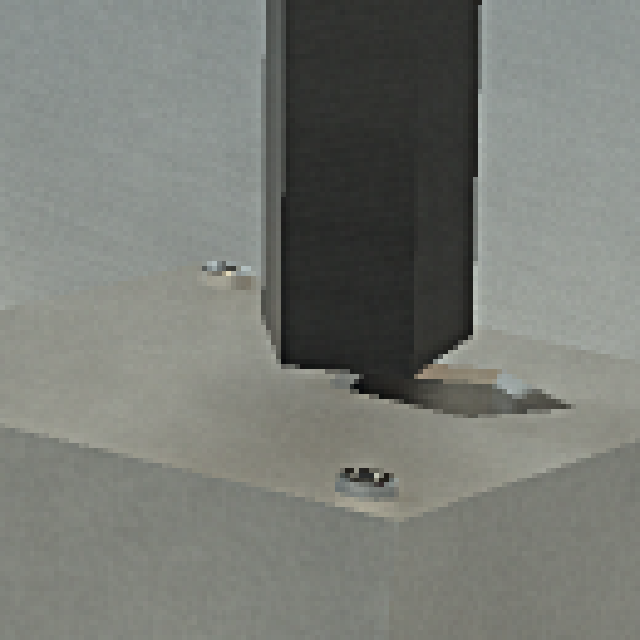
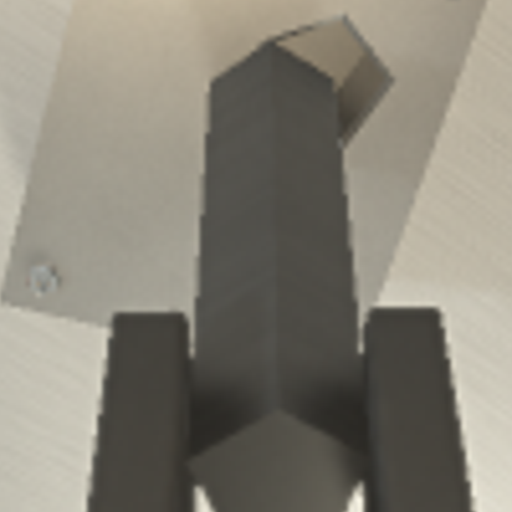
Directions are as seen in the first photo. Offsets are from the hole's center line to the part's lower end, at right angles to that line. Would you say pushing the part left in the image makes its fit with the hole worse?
Yes
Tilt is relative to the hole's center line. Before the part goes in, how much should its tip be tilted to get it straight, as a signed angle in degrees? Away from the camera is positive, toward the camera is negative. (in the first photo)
-10°
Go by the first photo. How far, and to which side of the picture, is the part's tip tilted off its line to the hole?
5° to the right
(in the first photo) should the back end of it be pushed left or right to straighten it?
right
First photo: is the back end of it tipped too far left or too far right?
left
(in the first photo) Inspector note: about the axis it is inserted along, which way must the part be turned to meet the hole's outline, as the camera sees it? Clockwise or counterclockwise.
clockwise
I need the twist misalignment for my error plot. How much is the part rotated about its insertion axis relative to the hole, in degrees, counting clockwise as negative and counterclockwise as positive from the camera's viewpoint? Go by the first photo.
18°
